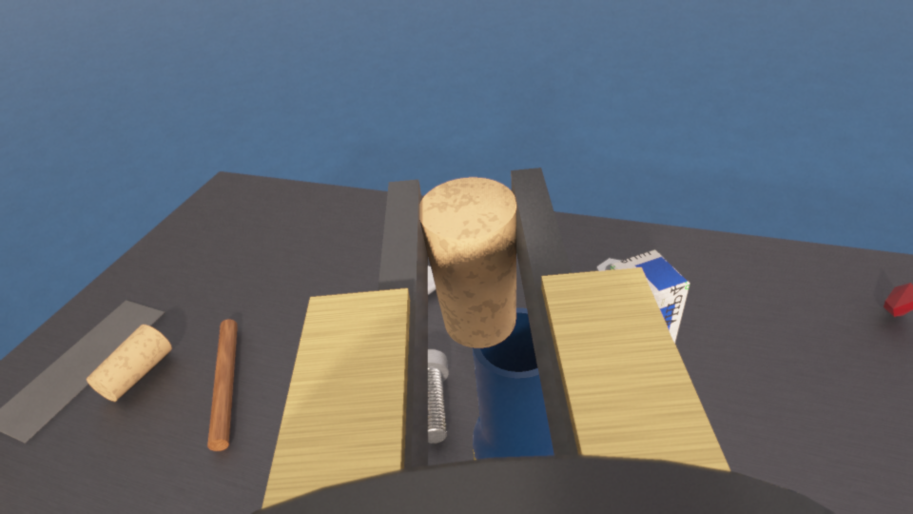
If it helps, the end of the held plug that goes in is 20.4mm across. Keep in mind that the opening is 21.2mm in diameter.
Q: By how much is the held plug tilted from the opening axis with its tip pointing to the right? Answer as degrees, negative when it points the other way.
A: 1
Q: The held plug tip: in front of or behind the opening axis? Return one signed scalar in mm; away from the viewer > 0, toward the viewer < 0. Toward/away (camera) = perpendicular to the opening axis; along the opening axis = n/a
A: -0.2
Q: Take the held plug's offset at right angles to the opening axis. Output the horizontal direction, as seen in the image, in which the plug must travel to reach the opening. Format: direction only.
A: right
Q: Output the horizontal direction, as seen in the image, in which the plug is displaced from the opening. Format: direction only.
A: left
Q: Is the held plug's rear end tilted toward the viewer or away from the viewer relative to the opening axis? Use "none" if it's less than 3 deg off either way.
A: none
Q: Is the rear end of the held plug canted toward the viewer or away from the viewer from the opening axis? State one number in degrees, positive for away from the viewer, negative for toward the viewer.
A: -2
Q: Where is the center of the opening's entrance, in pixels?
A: (517, 340)
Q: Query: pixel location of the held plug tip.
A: (480, 319)
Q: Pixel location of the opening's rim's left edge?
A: (479, 342)
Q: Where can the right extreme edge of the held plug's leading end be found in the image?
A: (515, 317)
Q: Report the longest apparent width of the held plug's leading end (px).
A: 71
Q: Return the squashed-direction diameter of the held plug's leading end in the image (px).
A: 54
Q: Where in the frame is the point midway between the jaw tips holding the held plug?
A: (467, 204)
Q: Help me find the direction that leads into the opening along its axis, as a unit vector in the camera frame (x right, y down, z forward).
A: [0.09, 0.76, 0.65]
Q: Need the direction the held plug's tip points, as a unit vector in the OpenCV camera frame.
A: [0.10, 0.73, 0.68]
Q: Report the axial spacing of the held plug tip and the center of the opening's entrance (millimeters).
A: 9.5
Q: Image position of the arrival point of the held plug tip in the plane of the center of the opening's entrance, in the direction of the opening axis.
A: (482, 343)
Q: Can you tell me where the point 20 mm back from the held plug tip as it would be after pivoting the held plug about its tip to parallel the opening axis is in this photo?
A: (475, 262)
